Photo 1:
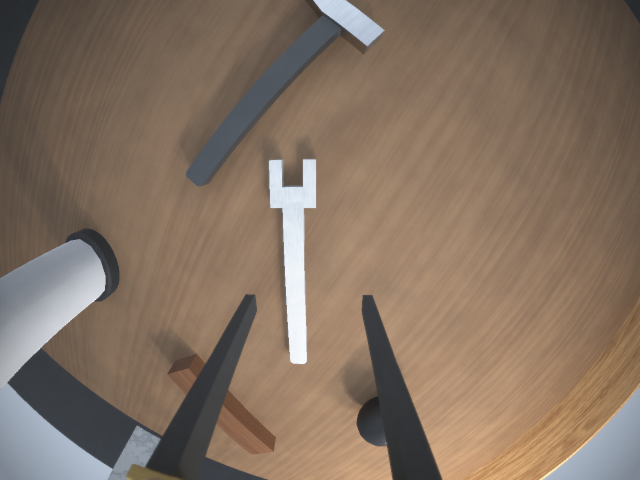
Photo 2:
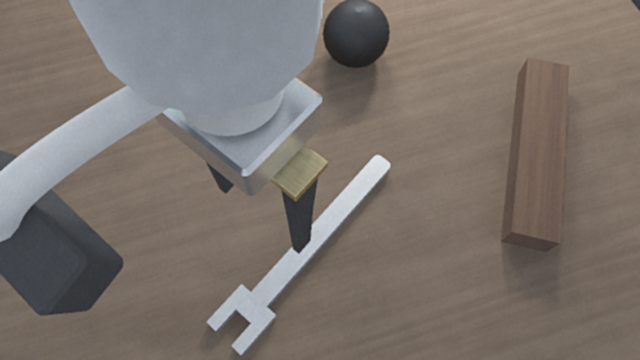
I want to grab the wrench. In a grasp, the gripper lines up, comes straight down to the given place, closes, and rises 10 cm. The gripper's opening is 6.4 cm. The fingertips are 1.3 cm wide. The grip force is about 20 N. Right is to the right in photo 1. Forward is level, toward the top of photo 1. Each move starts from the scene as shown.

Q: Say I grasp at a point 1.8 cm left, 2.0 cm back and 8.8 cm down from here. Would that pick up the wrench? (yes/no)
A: no

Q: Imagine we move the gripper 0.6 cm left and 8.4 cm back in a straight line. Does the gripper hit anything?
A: No

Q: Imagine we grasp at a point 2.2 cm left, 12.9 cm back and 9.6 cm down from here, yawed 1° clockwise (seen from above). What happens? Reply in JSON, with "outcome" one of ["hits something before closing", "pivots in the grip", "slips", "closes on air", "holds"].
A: {"outcome": "pivots in the grip"}

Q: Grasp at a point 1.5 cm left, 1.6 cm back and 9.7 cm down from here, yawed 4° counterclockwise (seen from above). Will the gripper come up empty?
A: No.

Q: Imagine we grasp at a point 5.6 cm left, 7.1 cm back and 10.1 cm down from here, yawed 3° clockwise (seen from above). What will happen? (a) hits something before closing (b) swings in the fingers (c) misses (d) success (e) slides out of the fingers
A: a
